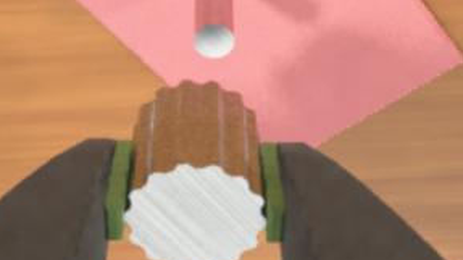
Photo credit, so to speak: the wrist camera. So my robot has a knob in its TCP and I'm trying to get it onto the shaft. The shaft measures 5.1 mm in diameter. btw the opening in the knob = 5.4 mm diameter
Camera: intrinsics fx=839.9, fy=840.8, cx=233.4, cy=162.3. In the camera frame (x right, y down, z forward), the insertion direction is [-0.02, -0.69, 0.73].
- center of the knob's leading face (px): (196, 132)
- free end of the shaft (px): (214, 41)
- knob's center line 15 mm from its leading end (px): (195, 215)
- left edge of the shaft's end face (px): (193, 41)
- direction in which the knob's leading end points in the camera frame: [-0.03, -0.61, 0.79]
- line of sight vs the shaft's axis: 35 deg

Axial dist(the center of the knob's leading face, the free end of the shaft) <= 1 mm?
no
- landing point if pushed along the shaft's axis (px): (197, 63)
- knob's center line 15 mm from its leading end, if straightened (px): (194, 226)

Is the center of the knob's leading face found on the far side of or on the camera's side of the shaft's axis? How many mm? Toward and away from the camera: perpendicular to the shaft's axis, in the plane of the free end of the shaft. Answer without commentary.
far side, 3.5 mm

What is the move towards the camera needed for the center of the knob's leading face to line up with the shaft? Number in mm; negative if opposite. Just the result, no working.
3.5

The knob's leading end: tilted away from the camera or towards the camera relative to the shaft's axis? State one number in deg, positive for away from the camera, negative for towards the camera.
6

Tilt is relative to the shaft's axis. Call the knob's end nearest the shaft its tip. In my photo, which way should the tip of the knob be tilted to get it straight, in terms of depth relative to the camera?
Toward the camera
